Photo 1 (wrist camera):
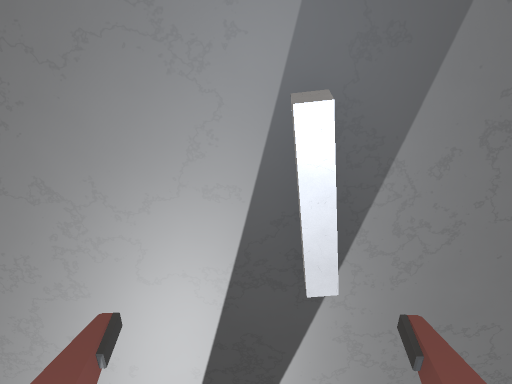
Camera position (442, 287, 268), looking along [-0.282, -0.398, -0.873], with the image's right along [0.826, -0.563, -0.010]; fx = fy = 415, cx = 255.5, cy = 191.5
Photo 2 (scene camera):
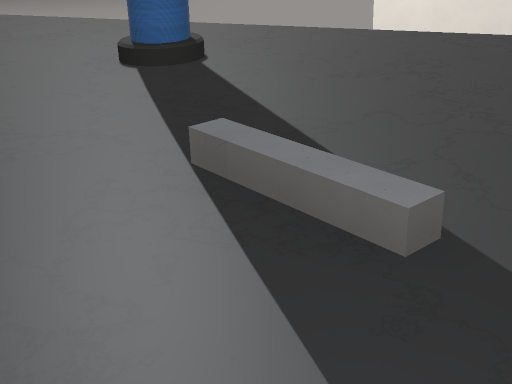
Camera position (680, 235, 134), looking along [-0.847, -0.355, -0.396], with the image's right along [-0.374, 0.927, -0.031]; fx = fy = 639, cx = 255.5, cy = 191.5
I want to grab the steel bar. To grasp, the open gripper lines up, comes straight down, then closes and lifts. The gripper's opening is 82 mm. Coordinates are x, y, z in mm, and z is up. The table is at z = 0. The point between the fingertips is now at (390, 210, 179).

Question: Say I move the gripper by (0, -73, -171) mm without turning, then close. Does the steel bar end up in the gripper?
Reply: Yes
